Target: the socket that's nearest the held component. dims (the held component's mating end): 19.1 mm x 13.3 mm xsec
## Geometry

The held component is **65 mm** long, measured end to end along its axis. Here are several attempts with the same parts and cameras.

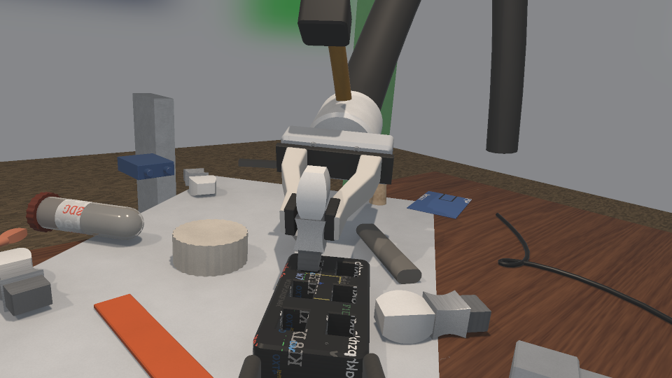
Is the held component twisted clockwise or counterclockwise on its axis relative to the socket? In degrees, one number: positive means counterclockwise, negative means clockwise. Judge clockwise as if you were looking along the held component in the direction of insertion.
0.0
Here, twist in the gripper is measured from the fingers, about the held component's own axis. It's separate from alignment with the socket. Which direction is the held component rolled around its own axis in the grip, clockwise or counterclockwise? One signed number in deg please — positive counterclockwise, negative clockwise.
5.2
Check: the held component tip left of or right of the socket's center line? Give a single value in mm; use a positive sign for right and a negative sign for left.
0
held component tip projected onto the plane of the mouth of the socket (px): (309, 264)

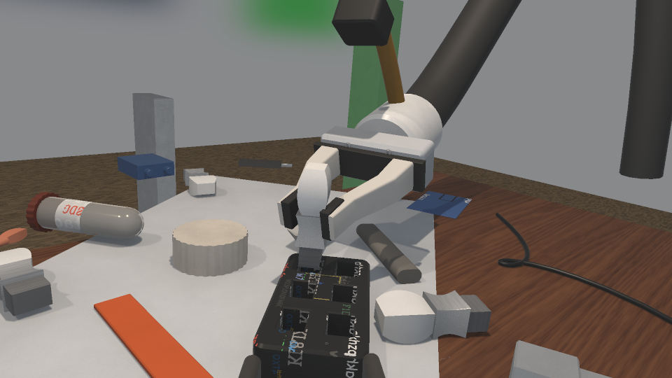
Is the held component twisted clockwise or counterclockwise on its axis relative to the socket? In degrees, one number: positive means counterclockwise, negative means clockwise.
0.0
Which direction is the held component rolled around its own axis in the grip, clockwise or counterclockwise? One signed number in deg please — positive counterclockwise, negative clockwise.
26.3
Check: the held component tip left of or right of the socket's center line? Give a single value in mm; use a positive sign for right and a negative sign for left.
0
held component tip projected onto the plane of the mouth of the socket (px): (310, 264)

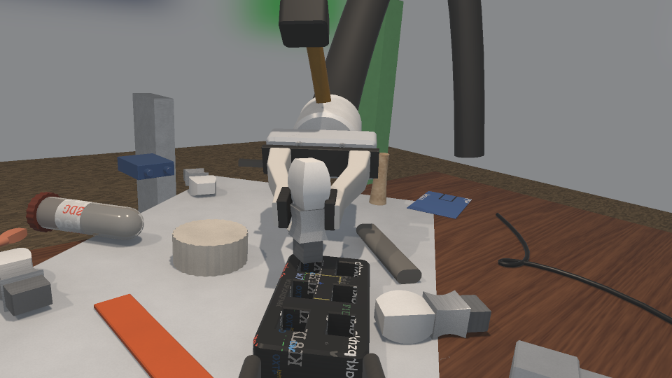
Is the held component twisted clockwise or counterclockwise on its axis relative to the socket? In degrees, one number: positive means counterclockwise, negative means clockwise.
29.9
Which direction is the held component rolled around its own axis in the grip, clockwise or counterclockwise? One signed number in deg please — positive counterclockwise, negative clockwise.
29.9
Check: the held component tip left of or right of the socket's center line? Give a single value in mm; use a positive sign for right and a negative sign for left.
-2
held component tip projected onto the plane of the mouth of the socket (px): (307, 264)

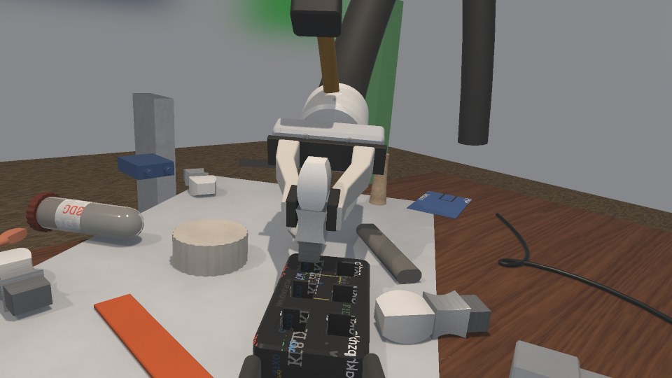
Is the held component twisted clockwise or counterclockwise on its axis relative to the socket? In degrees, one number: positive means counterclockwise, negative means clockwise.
0.0
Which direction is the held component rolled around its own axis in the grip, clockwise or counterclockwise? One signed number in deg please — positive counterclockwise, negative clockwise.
0.0
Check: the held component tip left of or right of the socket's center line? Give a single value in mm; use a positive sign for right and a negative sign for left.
0
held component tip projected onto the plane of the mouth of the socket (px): (309, 264)

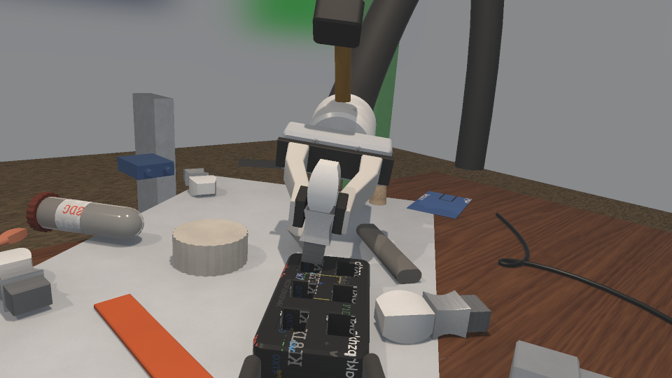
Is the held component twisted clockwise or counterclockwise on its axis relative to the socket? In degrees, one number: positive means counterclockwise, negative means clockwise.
0.0
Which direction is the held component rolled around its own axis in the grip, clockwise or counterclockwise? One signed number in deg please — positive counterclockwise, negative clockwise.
0.0
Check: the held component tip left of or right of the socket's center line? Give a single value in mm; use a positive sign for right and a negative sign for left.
2
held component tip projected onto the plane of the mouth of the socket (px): (312, 263)

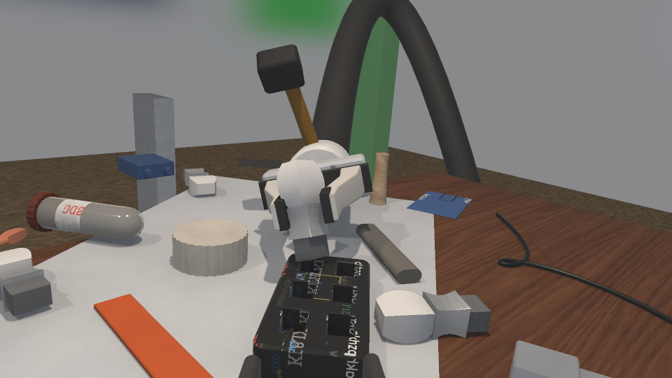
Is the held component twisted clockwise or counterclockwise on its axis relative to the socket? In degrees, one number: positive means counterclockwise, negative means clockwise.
-30.0
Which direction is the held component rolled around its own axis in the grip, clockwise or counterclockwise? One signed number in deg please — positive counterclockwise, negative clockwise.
-30.0
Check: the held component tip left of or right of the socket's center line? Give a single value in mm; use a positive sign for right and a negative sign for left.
2
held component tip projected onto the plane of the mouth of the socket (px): (312, 265)
